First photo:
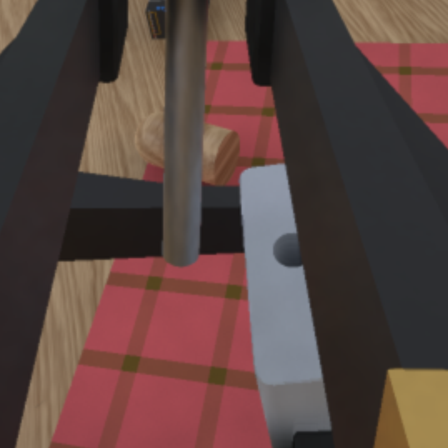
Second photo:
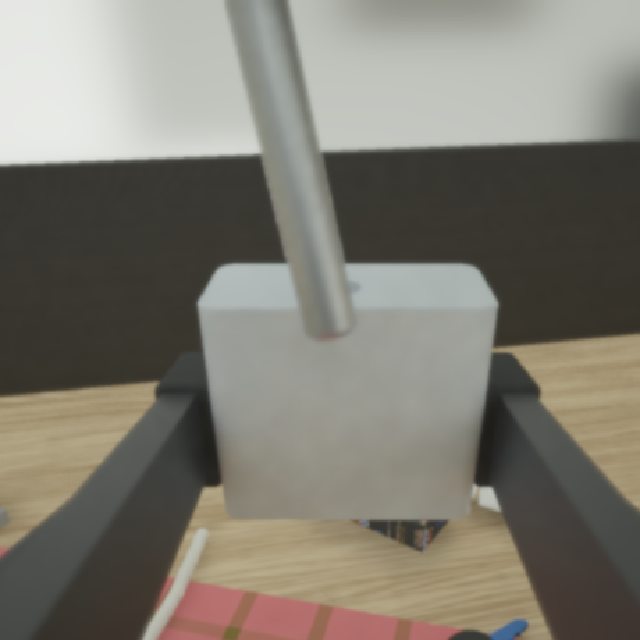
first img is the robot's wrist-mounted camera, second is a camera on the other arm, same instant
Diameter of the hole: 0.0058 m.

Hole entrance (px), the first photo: (292, 249)
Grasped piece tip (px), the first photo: (180, 257)
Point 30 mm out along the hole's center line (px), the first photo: (271, 100)
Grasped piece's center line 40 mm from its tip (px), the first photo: (186, 9)
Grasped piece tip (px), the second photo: (332, 335)
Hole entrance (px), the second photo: (338, 287)
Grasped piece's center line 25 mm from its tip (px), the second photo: (268, 56)
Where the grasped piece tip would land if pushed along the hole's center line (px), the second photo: (332, 341)
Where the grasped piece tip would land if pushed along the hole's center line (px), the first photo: (181, 260)
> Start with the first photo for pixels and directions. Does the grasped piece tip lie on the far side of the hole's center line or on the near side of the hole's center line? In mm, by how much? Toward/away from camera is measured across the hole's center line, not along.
Far side, 2 mm
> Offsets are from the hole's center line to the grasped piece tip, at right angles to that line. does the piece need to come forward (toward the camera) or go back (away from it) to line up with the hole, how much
forward, 2 mm
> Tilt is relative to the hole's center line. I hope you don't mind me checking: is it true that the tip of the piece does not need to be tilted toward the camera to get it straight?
Yes
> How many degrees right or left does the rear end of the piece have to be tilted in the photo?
12° left.
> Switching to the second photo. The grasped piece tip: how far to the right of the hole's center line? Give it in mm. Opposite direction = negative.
-1
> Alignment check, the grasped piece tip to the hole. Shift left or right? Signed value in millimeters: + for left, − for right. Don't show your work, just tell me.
-1
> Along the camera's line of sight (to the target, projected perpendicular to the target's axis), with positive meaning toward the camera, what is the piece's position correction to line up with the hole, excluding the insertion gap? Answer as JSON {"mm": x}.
{"mm": -16}
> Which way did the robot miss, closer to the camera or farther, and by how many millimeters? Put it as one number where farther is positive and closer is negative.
-16 mm
